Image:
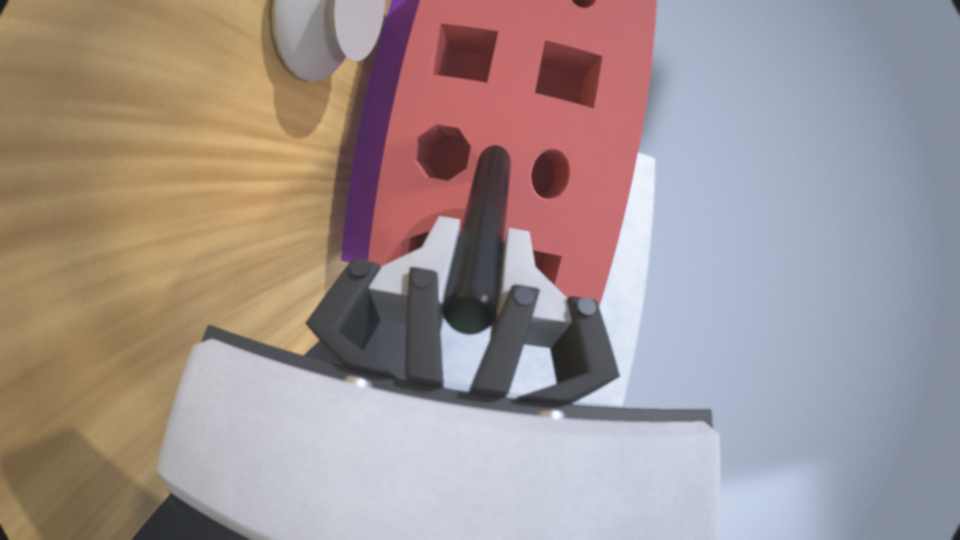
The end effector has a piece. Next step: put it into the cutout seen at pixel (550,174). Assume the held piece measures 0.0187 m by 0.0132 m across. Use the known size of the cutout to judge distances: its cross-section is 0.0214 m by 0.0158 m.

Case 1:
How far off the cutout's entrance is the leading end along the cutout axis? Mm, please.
Hard to tell from nearly end-on: roughly 0 to 15 mm. A side view would help.
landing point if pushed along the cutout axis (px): (493, 166)
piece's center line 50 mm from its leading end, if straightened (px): (495, 153)
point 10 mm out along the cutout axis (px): (554, 173)
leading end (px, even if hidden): (494, 165)

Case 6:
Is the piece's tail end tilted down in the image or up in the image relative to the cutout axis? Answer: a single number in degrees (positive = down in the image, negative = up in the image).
33.7

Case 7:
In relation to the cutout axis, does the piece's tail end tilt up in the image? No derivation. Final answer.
no
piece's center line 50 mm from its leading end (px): (478, 258)

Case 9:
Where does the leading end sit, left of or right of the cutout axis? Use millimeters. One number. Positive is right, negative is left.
-23.5

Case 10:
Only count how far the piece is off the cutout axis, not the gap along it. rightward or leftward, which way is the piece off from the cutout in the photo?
leftward

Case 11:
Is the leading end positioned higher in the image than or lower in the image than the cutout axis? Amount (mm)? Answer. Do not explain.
higher, 2.8 mm

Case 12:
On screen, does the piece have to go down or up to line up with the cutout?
Down
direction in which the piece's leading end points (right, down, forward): [0.12, -0.74, 0.66]

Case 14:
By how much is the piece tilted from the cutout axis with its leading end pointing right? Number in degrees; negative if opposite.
5.3

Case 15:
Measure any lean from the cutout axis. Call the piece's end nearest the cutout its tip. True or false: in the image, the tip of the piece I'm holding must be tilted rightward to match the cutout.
False

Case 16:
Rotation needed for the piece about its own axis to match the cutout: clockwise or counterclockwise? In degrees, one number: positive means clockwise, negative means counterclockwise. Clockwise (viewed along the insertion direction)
1.6
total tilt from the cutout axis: 34.2°
